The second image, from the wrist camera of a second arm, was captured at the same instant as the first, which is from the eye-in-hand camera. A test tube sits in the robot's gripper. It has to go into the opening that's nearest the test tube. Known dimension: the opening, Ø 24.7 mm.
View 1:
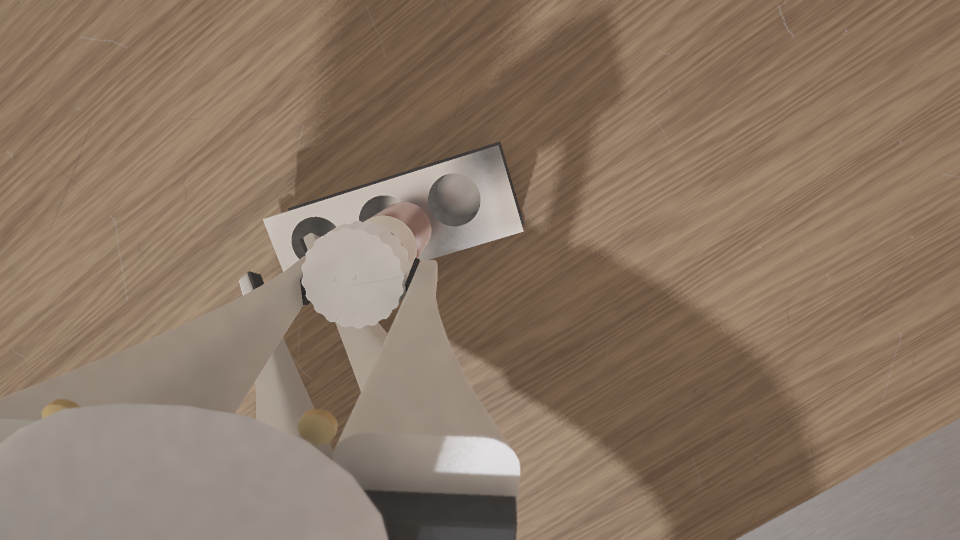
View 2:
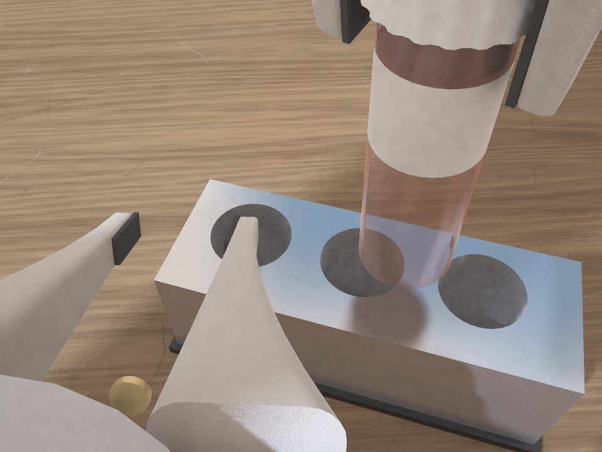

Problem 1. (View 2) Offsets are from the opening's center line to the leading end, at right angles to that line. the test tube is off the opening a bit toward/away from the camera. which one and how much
toward, 5.2 mm
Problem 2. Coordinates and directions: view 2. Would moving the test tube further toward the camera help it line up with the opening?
No
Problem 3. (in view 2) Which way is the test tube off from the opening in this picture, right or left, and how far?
Right, 10.8 mm
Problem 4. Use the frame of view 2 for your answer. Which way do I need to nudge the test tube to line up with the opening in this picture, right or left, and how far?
Left, 10.8 mm
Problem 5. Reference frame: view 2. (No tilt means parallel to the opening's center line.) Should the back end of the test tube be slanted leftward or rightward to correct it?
It should be slanted rightward.
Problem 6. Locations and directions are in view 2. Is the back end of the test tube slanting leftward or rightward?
It slants leftward.
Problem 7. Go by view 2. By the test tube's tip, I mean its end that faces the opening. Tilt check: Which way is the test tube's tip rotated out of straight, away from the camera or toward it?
The tip is rotated 2° away from the camera.
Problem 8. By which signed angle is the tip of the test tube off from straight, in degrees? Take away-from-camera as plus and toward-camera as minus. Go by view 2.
+2°
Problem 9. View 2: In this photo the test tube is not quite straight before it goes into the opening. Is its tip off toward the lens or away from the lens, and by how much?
Away from the lens, 2°
